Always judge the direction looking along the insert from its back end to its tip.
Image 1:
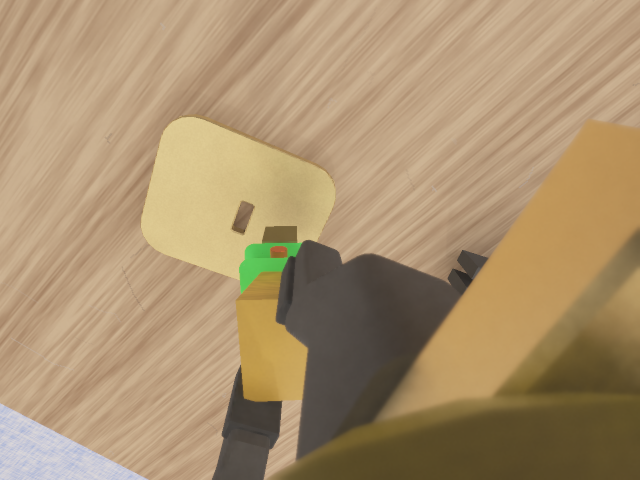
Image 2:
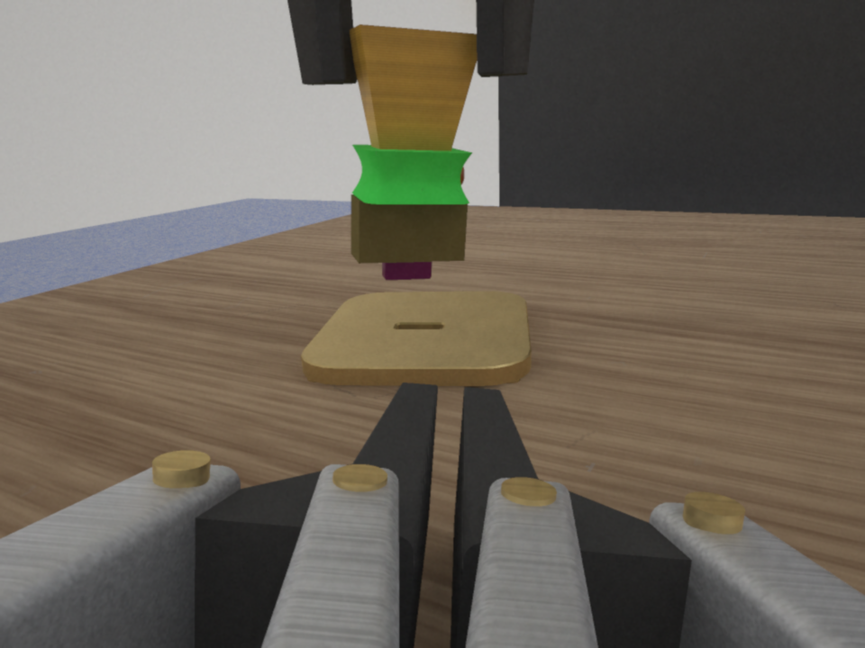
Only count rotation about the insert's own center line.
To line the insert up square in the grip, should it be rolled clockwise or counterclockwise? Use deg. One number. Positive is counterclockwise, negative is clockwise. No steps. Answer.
-23
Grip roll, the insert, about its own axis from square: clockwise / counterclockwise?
counterclockwise
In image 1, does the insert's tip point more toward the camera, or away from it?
away
